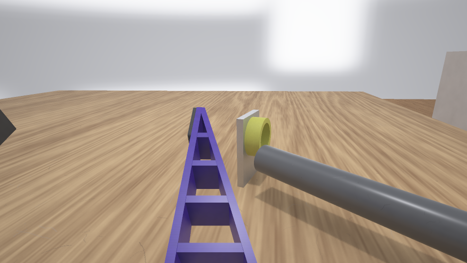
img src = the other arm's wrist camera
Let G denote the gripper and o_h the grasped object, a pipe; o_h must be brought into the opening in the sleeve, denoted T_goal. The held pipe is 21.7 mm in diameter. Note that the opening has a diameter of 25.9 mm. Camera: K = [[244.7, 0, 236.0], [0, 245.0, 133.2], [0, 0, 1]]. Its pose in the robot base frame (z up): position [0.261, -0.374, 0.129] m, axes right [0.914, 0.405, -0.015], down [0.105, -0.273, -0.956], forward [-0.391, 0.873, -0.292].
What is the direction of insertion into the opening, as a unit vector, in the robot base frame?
[-1.00, 0.00, 0.00]
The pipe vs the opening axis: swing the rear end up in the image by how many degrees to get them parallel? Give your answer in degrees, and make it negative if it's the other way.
9
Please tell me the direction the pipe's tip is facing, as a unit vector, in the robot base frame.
[-0.93, 0.36, 0.04]
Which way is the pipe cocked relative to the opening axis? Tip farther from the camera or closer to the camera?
Farther
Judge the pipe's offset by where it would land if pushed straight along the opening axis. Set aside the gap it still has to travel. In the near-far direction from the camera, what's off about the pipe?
It's too near the camera.
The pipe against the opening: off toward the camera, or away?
toward the camera
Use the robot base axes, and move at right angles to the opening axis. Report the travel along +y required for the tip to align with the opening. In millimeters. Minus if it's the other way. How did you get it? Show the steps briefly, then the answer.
Move down in the image ≈ -16.8 mm, along [0.00, -0.36, -0.93]
Move farther from the camera ≈ 19.0 mm, along [0.00, 0.93, -0.36]
y: -16.8 × -0.36 + 19.0 × 0.93 = 23.7 mm
Answer: 23.7
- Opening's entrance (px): [265, 137]
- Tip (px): [263, 158]
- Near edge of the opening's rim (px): [261, 136]
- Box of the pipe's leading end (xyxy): [253, 144, 271, 171]
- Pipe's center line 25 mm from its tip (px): [290, 168]
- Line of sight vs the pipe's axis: 56 deg
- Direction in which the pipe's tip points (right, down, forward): [-0.70, -0.23, 0.67]
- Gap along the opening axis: 5.6 mm
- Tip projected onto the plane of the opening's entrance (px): [256, 157]
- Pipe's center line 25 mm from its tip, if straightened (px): [295, 163]
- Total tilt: 21 deg
